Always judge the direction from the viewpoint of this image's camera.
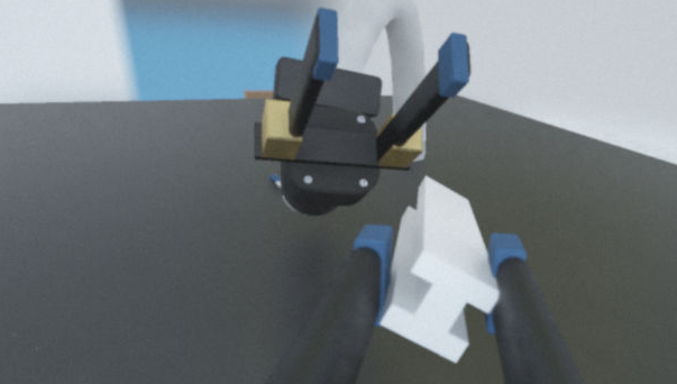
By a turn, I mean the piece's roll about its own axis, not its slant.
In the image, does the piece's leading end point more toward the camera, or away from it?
Away

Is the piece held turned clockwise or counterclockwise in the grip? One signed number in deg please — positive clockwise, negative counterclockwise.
26
